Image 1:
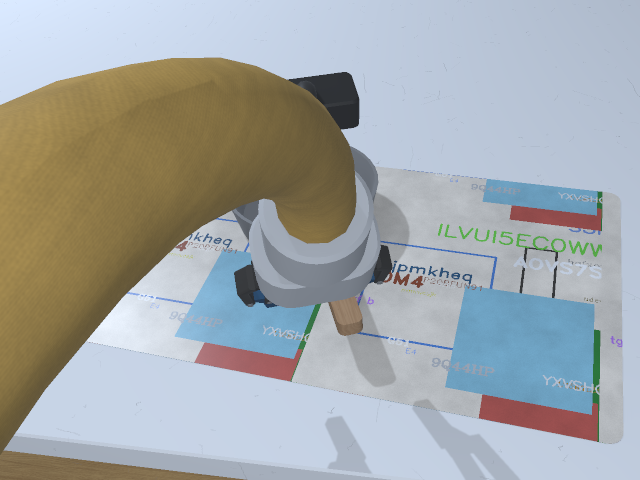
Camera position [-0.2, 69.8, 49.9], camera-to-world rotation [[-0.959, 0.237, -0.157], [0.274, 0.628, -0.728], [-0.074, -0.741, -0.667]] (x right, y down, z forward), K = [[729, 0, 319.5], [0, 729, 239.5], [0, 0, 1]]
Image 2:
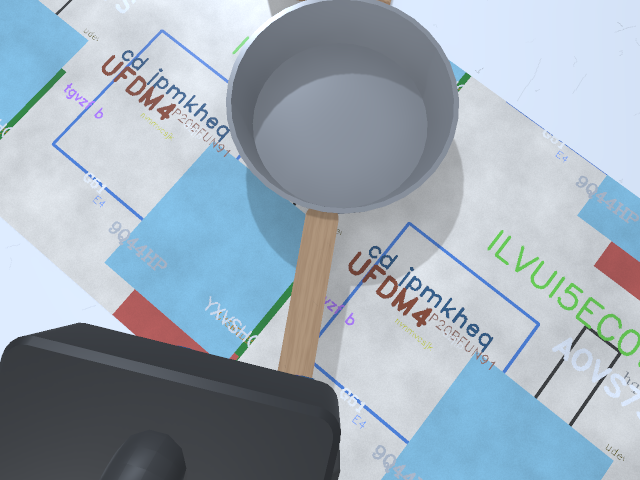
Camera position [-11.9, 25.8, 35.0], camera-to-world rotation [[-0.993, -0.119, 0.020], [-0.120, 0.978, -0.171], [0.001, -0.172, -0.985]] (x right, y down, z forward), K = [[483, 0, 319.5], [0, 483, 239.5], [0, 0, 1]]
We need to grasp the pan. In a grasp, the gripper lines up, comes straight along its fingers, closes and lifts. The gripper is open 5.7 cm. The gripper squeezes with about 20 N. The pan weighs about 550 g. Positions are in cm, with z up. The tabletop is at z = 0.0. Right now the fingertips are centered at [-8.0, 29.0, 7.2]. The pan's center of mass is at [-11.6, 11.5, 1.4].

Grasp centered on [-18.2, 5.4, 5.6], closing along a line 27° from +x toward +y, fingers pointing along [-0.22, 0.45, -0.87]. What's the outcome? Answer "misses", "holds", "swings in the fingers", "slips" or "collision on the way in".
misses
